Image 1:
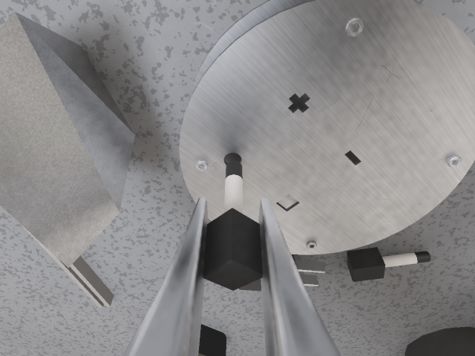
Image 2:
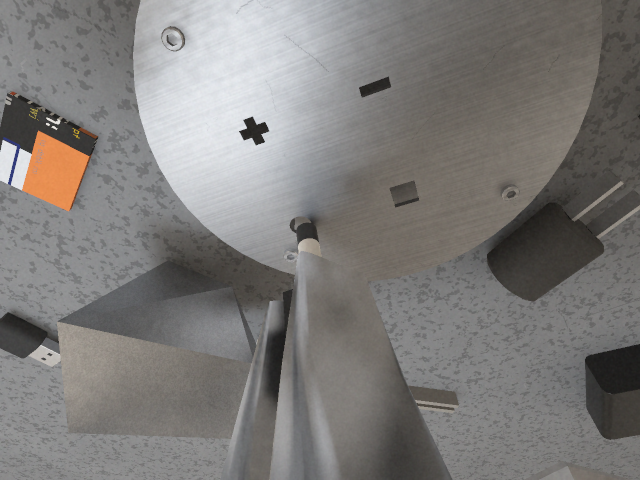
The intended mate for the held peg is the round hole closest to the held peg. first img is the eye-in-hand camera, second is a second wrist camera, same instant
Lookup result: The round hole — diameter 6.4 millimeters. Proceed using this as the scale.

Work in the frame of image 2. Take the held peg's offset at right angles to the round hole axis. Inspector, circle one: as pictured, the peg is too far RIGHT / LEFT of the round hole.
Right
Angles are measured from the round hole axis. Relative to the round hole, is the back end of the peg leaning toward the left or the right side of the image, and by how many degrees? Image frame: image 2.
Toward the right side, 7 degrees
